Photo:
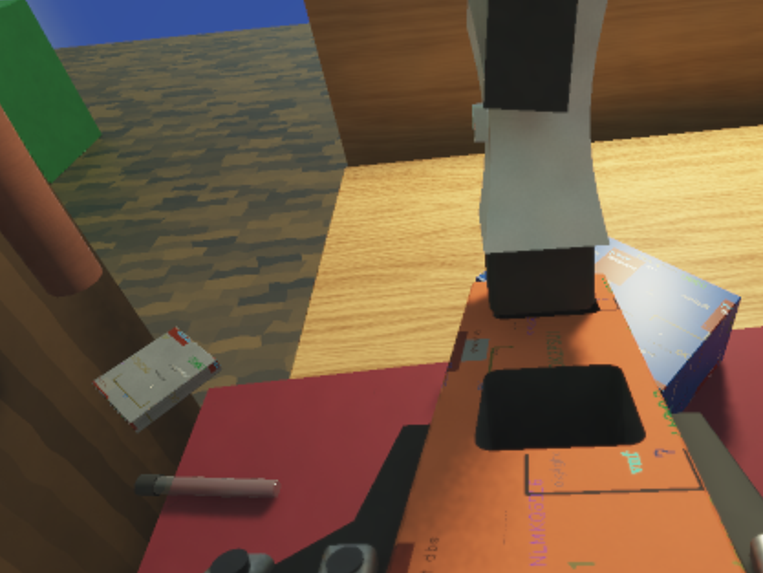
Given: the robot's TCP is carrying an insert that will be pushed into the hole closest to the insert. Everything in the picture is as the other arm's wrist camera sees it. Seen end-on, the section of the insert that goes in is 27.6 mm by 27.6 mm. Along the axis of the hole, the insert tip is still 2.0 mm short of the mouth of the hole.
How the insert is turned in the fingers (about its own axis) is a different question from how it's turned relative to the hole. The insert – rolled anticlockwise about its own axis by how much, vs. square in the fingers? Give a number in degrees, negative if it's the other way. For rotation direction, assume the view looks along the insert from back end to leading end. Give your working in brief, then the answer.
Across its leading end, its midline runs from (490, 297) to (583, 291)
Square in the fingers, that would run from (490, 296) to (584, 293)
So it's rolled about 6° anticlockwise
Answer: 6
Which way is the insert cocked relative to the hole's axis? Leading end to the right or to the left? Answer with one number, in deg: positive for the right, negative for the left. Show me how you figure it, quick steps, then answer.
Leading end at (537, 294)
30 mm back along its center line: (533, 188)
If it were straight, that would be at (529, 188)
The difference has a component of 4.0 px to the right
At about 3.77 px/mm, that's 4.0 / 3.77 = 1.1 mm
Its back end leans asin(1.1 / 30) = 2° that way, so its leading end points to the left
Answer: -2
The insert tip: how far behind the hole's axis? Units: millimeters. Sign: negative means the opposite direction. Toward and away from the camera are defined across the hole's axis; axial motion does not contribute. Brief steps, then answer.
Leading end at (537, 294), hole at (544, 298)
Gap along the axis ≈ 2.0 mm
Pushed straight in, it lands at (537, 301)
Its miss has a component of 2.8 px toward the viewer
Scale that way ≈ 1.22 px/mm
Offset = 2.8 / 1.22 = 2.3 mm
Answer: -2.3
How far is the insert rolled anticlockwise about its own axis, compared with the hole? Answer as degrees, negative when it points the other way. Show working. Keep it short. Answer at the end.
Across its leading end, its midline runs from (490, 297) to (583, 291)
Matched to the hole, that would run from (490, 296) to (584, 293)
So it's rolled about 6° anticlockwise
Answer: 6
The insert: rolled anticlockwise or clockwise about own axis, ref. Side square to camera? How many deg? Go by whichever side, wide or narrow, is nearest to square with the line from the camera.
Anticlockwise, 7°
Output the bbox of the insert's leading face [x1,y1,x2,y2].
[488, 276, 594, 316]
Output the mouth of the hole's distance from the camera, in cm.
15.7 cm
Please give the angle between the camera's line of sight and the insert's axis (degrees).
69°
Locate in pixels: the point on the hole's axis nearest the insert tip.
(544, 291)
